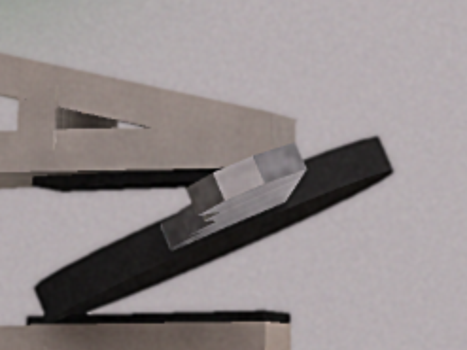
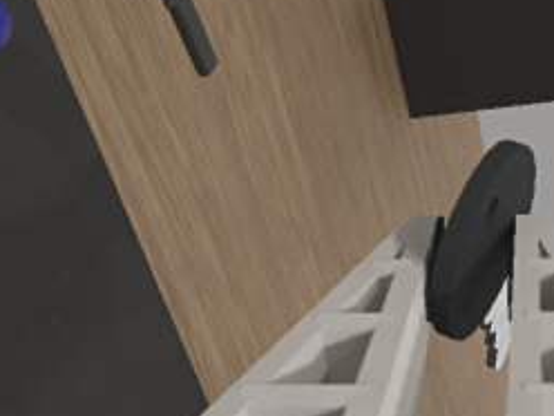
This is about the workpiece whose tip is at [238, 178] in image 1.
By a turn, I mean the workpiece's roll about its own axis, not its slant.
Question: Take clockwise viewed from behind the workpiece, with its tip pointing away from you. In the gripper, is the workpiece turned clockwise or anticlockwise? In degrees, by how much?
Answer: Clockwise, 24°
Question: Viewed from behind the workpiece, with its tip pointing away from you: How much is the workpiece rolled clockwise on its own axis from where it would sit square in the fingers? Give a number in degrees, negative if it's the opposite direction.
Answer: 24
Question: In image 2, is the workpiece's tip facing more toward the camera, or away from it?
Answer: Away
